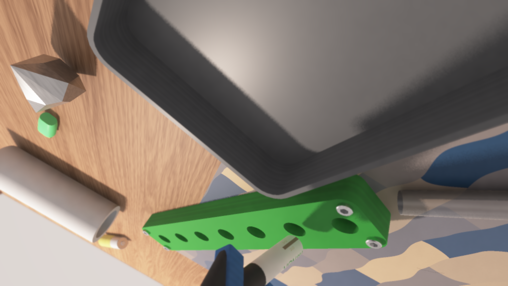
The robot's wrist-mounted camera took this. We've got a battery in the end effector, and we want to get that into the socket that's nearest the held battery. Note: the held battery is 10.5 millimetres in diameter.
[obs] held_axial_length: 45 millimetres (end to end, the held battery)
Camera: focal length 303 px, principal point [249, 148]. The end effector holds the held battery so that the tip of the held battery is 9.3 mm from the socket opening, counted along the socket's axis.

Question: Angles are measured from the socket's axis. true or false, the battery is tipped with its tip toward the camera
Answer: false

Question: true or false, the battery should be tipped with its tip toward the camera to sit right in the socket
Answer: true

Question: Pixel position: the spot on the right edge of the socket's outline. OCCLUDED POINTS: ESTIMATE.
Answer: [305, 234]

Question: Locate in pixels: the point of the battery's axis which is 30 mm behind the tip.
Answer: [254, 276]

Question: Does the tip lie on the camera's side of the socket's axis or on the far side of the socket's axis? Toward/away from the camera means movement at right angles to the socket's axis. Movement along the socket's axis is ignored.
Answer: Camera's side

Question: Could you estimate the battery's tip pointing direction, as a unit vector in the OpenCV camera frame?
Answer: [0.64, -0.18, 0.75]

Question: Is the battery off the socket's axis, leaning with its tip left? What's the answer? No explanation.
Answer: No

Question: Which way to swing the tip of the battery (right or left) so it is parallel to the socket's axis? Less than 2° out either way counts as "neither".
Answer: Left

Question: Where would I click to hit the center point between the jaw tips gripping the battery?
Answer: [248, 271]

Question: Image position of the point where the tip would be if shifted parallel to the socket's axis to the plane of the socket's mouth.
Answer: [299, 228]

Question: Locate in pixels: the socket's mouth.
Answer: [294, 229]
